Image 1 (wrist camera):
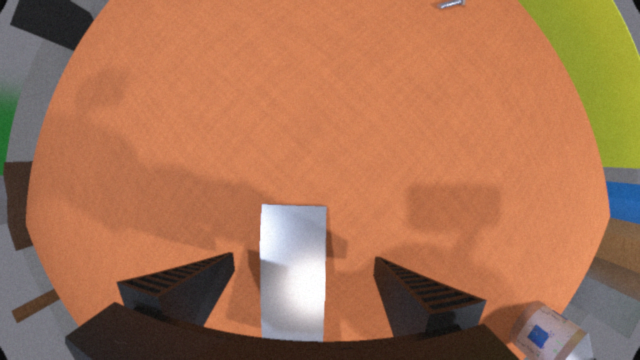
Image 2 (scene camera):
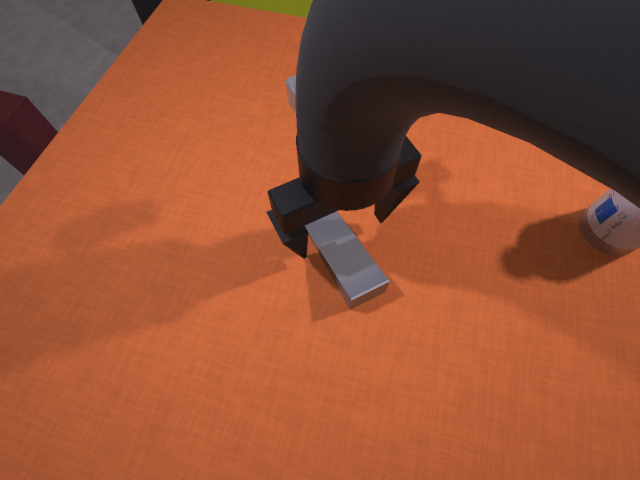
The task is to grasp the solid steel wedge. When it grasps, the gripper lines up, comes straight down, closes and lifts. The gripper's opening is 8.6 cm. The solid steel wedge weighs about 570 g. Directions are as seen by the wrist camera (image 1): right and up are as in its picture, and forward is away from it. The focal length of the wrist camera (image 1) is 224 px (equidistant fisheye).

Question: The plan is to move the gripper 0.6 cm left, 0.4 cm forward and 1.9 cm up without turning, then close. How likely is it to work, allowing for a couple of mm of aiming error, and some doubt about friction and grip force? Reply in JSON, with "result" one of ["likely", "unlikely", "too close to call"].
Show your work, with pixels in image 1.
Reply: Open fingertips: [225, 230] and [363, 235]
Their height above the table: 1.1 cm
Way in: clear.
Between the pads: nothing. They close 0.2 cm short of it.
Answer: {"result": "unlikely"}

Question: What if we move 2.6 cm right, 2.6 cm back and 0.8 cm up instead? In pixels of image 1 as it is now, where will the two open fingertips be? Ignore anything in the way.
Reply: [263, 268] and [433, 265]
